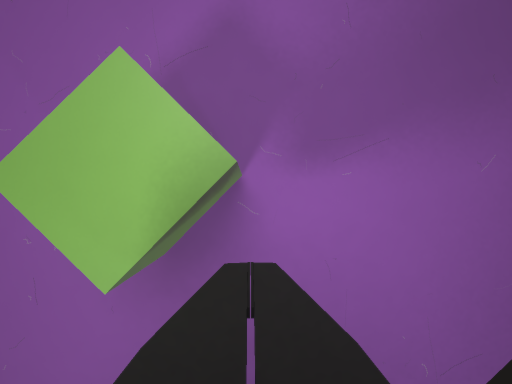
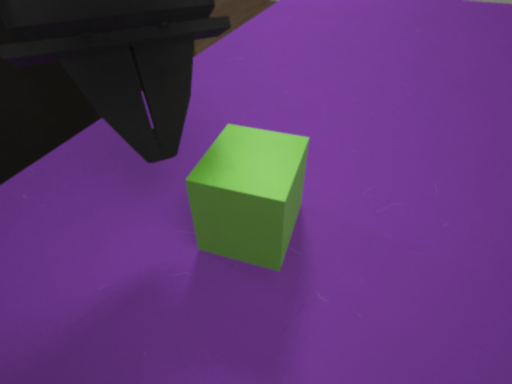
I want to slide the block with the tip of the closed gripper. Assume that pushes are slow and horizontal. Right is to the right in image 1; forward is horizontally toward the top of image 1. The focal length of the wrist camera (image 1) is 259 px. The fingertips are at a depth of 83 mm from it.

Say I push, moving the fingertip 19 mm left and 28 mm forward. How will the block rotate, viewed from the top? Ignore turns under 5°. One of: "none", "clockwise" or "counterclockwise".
counterclockwise

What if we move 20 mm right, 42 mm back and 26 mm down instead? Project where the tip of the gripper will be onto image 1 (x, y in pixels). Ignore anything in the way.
(298, 350)

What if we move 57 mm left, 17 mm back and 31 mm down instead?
(118, 288)

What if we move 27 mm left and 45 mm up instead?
(59, 353)
